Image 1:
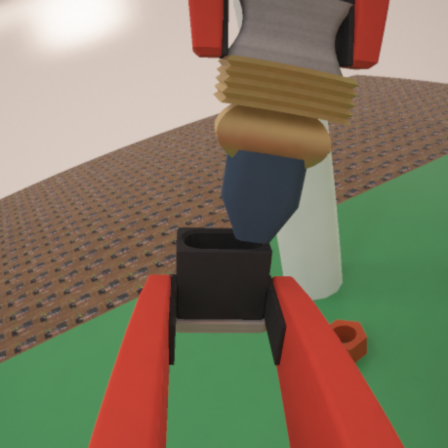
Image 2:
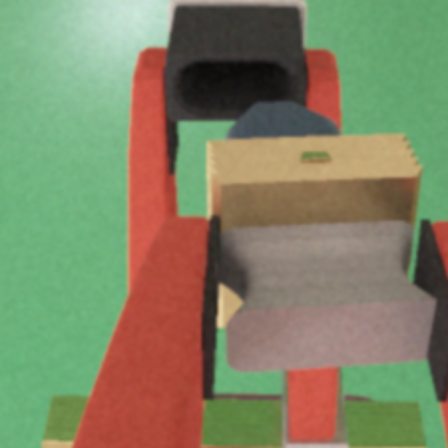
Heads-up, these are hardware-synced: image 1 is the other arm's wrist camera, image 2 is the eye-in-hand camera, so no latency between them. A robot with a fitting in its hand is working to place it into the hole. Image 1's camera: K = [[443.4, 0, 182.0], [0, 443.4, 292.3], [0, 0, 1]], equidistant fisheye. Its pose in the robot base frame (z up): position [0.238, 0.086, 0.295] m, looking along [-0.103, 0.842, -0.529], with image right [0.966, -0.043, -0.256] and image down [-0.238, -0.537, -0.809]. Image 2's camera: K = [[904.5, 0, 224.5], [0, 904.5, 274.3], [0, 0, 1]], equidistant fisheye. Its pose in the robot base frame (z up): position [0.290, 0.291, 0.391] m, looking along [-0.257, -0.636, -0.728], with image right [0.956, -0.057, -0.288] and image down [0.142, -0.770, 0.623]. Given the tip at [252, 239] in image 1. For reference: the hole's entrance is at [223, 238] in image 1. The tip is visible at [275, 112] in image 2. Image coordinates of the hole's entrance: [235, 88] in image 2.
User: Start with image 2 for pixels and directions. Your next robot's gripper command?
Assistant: Tilt the fitting's back end 6.3° left and 3.7° to the far side, pivoting on its tip. Move the fitting 8.2 mm left and 4.5 mm to the near side. Then slide it straight in.

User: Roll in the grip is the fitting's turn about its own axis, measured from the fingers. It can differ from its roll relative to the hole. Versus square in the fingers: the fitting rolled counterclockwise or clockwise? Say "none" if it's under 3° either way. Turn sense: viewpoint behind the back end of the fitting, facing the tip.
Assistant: none
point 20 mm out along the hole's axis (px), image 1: [226, 175]
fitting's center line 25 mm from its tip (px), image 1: [268, 155]
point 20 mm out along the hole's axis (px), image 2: [232, 140]
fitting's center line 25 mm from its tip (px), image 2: [292, 174]
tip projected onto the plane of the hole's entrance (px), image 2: [275, 107]
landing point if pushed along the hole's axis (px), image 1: [252, 245]

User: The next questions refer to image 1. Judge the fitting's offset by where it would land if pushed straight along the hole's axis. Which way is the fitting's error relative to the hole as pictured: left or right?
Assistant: Right

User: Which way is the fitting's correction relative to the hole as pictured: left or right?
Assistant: Left
